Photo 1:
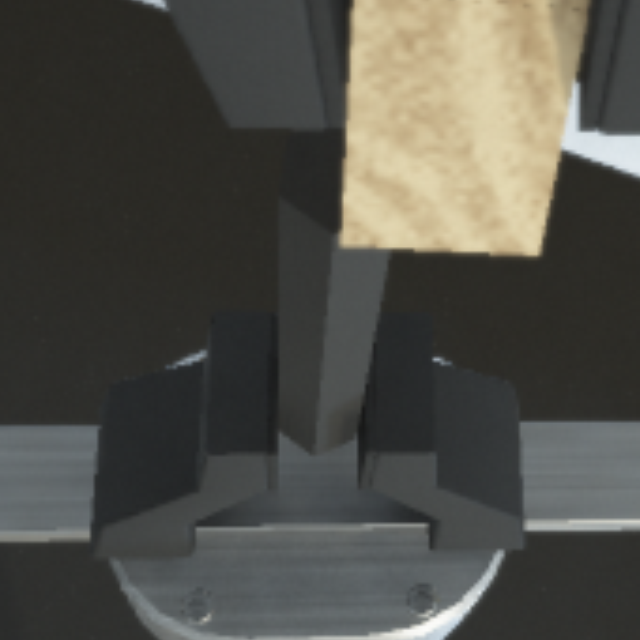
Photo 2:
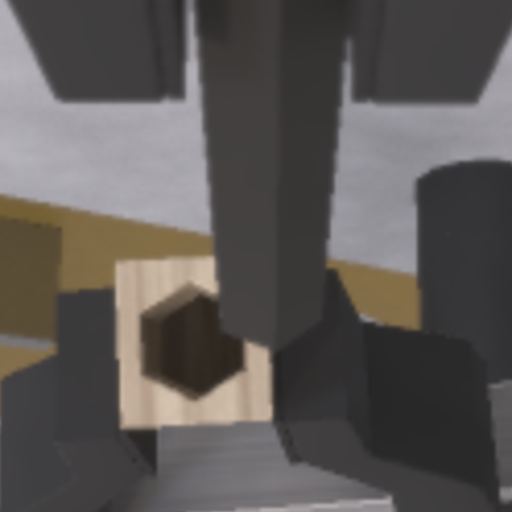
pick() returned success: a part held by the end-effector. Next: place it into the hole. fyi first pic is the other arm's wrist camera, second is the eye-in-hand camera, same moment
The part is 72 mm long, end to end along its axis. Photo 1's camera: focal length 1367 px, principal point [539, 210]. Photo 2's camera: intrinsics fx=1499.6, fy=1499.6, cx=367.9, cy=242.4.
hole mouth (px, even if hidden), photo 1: [440, 173]
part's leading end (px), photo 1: [342, 173]
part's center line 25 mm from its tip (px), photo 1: [332, 280]
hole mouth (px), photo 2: [193, 340]
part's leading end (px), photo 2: [268, 298]
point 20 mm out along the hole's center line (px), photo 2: [181, 335]
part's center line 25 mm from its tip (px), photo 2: [268, 194]
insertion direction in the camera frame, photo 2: [-0.06, 0.09, 0.99]
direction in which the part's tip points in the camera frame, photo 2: [-0.06, 0.40, 0.91]
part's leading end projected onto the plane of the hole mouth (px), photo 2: [268, 300]
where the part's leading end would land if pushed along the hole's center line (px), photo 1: [344, 136]
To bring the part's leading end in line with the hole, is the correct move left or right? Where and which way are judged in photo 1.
right
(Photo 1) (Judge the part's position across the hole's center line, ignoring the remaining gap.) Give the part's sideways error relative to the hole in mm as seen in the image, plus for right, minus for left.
-8.3 mm
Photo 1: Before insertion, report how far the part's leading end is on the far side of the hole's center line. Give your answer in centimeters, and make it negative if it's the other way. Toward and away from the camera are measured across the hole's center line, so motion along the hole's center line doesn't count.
+0.35
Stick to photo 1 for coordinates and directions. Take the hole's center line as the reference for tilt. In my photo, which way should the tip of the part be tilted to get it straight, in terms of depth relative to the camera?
Away from the camera
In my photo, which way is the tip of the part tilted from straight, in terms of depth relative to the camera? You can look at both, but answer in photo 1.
Toward the camera
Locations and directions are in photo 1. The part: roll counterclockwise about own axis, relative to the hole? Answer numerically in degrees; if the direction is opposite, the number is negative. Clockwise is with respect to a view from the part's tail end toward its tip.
+4
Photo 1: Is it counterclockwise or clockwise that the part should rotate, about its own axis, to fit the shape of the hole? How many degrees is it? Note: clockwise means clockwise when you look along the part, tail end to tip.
4 degrees clockwise
